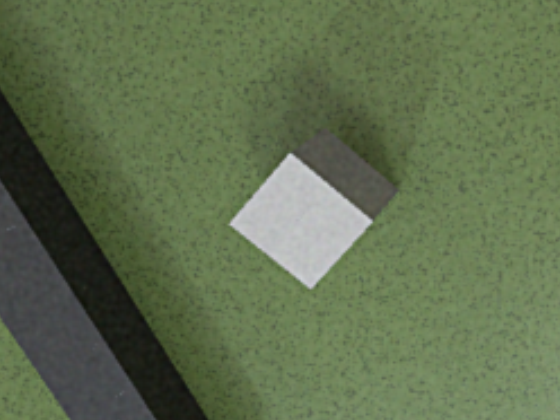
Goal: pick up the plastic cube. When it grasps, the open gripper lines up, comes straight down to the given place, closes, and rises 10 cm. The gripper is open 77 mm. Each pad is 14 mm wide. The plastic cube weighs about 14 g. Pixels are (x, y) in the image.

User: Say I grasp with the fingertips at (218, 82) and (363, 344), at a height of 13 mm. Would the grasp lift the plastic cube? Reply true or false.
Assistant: true
